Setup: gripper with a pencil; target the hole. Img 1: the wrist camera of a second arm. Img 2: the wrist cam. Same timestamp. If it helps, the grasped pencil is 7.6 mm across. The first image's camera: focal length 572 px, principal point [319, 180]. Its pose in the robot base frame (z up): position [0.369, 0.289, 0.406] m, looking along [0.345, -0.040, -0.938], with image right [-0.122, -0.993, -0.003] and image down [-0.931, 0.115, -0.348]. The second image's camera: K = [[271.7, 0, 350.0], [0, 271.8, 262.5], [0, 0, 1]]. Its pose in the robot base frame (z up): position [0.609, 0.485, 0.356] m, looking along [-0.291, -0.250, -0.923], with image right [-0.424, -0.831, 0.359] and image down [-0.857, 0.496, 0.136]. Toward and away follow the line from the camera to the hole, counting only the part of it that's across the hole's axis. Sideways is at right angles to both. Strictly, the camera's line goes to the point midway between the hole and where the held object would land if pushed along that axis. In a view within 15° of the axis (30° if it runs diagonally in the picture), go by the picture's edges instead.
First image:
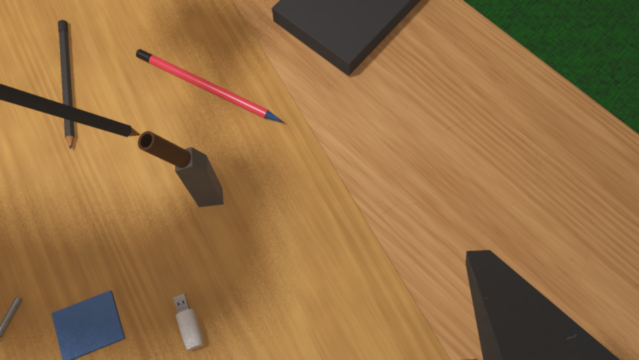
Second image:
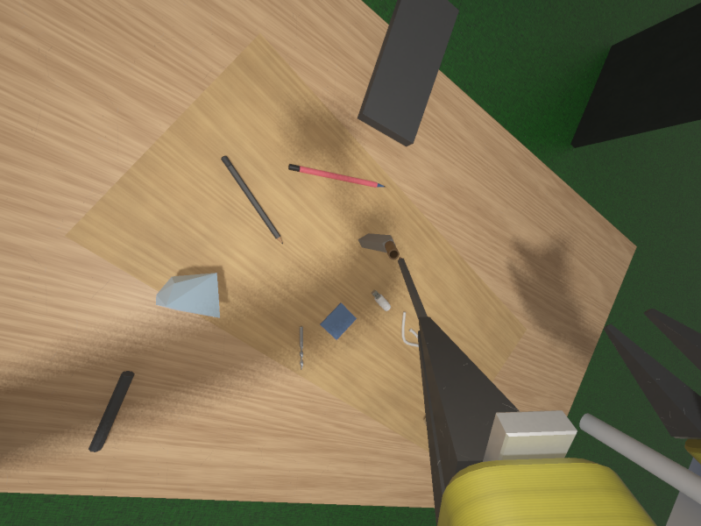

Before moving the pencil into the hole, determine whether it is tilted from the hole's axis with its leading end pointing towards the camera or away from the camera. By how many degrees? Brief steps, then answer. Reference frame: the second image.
Leading end at [399, 257]
50 mm back along its center line: [409, 281]
If it were straight, that would be at [409, 275]
The difference has a component of 6.3 px away from the camera
At about 1.09 px/mm, that's 6.3 / 1.09 = 5.8 mm
Its back end leans asin(5.8 / 50) = 7° that way, so its leading end points towards the camera
=> Towards, 7°
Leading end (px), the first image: [139, 134]
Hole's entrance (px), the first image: [145, 140]
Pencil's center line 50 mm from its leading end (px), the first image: [64, 111]
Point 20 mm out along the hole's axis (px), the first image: [121, 128]
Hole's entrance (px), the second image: [393, 254]
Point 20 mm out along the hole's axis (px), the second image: [396, 260]
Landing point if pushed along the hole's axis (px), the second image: [398, 254]
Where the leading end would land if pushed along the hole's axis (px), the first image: [151, 140]
